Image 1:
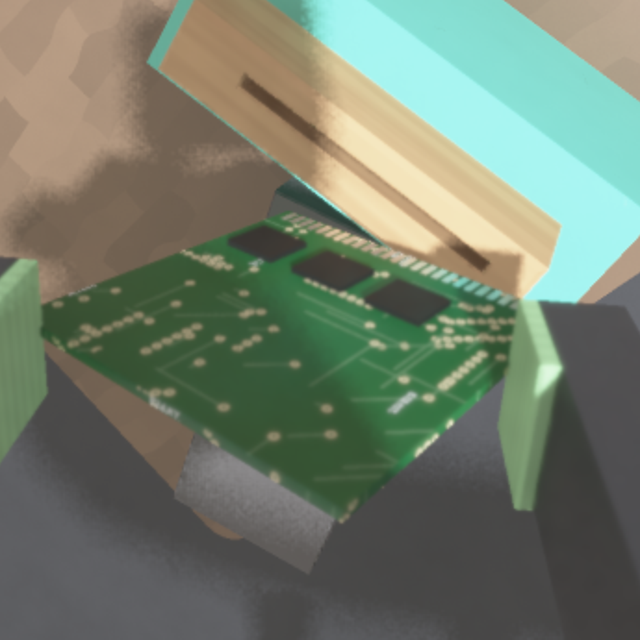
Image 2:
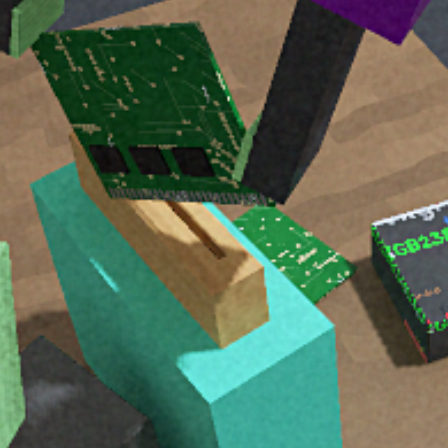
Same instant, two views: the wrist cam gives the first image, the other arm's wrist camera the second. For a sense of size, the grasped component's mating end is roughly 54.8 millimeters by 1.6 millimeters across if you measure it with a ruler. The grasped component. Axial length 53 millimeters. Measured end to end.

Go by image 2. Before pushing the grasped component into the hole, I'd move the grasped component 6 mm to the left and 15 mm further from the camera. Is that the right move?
Not yet. Swing the grasped component's tail end 14° to the right and 11° nearer to the camera, pivoting on its leading end. Twist it 29° clockwise, as seen from its tail end. Then make that move, and slide it straight in.

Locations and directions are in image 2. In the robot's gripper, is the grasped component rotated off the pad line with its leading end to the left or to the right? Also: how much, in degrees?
35° right
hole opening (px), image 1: [362, 174]
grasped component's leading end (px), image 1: [412, 261]
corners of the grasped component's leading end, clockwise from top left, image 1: [292, 211], [560, 312], [559, 322], [292, 219]
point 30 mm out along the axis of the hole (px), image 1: [295, 233]
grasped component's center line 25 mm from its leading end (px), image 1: [315, 314]
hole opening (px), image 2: [167, 197]
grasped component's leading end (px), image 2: [189, 200]
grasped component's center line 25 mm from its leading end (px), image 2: [152, 124]
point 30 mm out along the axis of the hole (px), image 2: [152, 115]
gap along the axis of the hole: 12 mm
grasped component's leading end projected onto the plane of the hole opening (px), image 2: [195, 233]
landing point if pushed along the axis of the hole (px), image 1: [431, 234]
